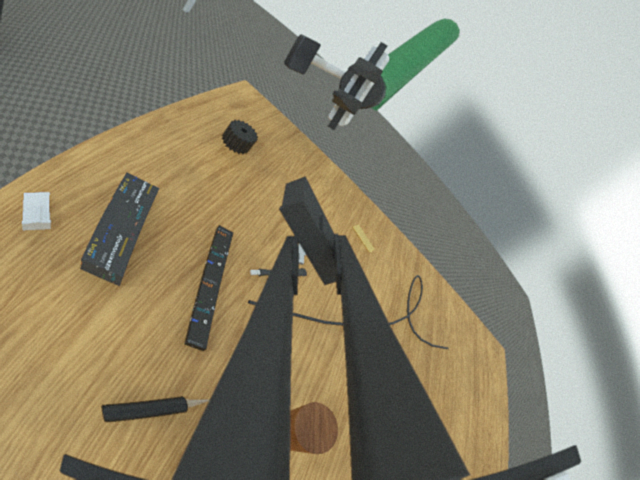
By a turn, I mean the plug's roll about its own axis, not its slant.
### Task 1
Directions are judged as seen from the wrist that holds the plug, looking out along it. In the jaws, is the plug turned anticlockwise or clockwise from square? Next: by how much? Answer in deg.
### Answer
anticlockwise, 23°

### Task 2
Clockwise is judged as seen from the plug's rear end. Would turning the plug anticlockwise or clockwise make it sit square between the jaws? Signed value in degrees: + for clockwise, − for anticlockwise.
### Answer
23
